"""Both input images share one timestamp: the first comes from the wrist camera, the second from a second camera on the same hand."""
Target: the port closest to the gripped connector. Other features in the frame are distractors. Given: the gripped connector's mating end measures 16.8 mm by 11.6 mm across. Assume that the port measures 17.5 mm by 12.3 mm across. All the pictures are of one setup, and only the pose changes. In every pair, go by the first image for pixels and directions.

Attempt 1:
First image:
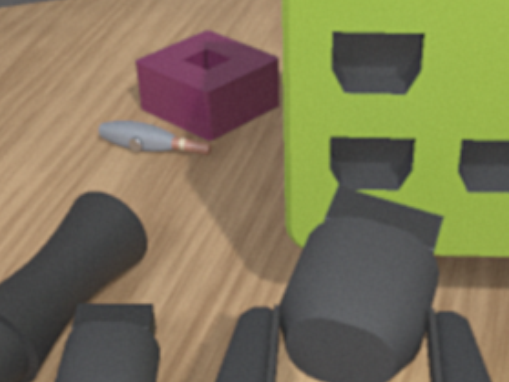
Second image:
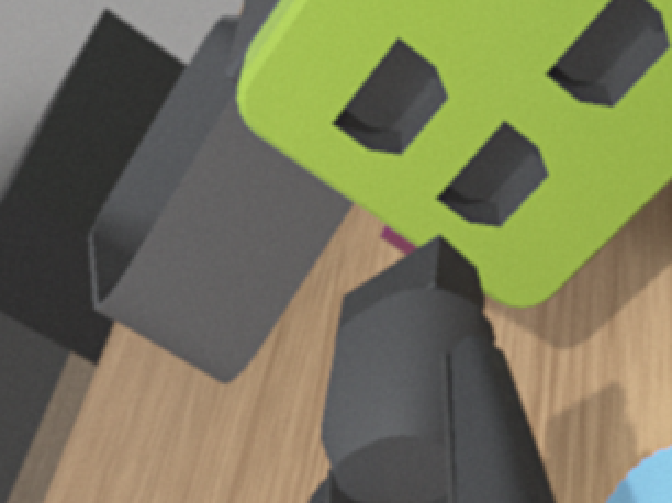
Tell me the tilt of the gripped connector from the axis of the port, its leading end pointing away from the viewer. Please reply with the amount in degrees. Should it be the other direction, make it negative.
-2
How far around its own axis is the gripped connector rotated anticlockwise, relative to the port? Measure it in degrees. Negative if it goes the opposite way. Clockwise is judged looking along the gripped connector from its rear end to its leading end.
-9
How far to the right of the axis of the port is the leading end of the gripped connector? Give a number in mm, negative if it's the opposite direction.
-0.3
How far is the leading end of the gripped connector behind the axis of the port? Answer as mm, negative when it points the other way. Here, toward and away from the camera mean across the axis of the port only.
4.2
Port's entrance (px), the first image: [376, 63]

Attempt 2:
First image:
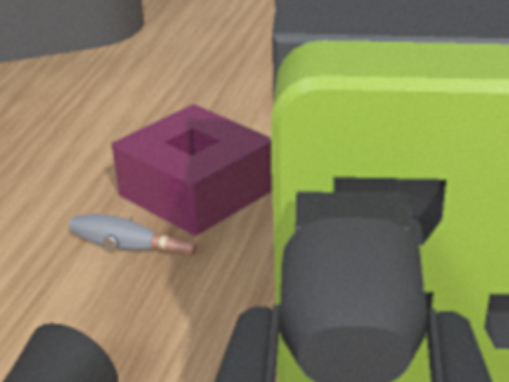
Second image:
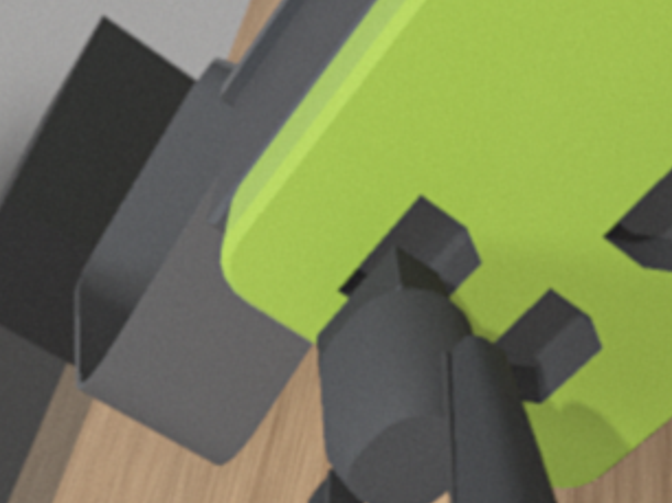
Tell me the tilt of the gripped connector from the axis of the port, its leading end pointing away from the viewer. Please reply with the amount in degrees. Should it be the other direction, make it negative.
-5
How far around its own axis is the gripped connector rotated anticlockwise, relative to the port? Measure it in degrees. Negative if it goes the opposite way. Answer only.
0
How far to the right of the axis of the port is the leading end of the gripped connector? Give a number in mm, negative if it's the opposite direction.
-5.9
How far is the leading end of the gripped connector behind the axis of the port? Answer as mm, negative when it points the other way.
0.0
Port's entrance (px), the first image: [387, 212]

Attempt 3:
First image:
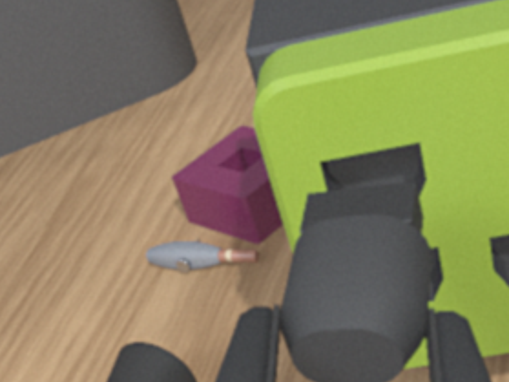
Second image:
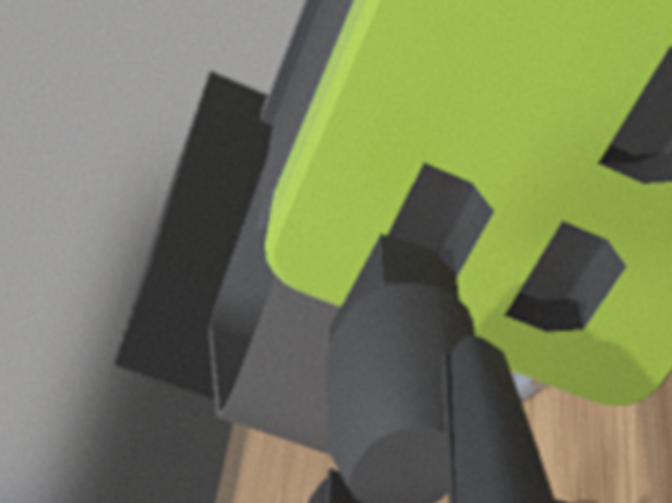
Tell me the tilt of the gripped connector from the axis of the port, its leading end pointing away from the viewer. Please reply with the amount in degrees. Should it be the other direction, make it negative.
-8
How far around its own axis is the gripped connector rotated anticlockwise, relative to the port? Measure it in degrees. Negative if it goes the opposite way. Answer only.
1
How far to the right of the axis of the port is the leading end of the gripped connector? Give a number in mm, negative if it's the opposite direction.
-1.3
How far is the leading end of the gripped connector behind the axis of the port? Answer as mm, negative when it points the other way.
-6.0
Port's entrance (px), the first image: [375, 183]

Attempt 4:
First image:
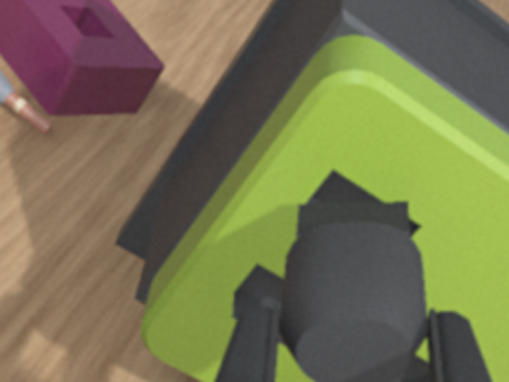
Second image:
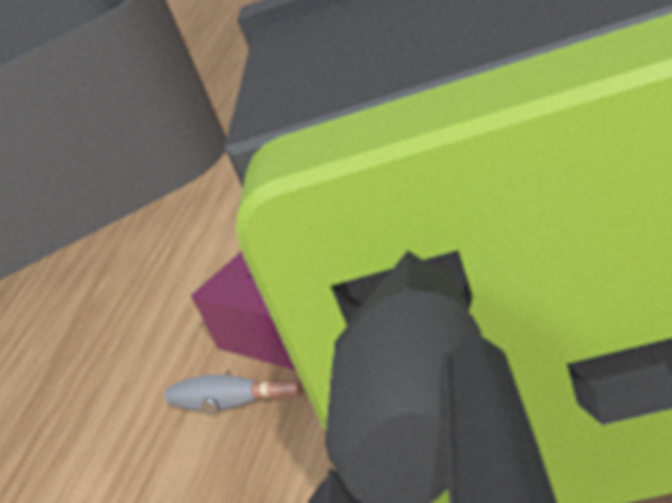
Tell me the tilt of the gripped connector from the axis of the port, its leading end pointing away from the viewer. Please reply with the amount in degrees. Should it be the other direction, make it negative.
0
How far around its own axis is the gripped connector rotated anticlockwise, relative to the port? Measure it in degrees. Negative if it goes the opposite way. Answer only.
38
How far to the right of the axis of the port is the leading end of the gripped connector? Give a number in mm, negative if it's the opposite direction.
-0.2
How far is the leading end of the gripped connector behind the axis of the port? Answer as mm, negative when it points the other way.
0.0
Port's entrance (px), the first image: [355, 225]

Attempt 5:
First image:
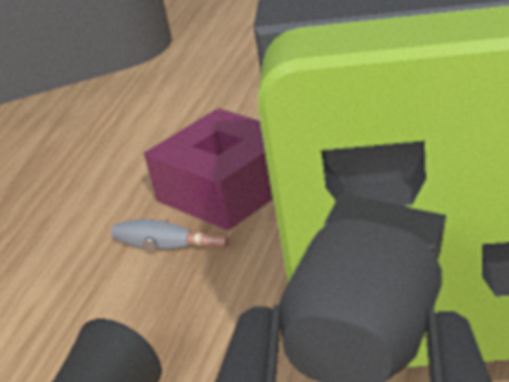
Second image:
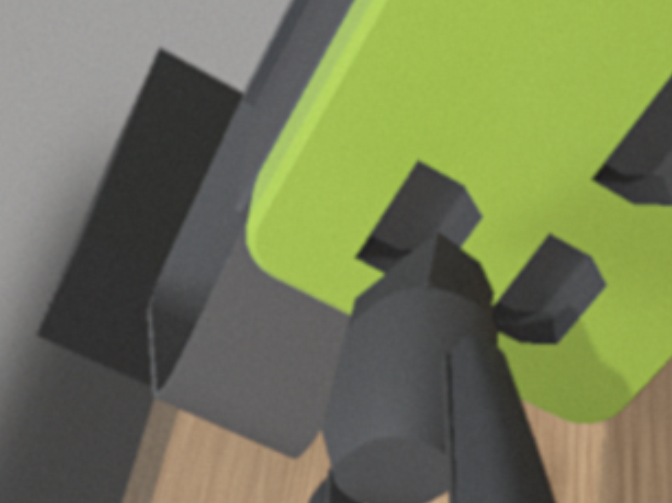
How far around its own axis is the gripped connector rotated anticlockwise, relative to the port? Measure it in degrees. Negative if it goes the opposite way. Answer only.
-9
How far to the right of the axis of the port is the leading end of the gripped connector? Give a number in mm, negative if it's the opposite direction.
2.0
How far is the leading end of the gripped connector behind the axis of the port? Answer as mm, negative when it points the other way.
-0.5
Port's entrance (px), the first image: [375, 177]
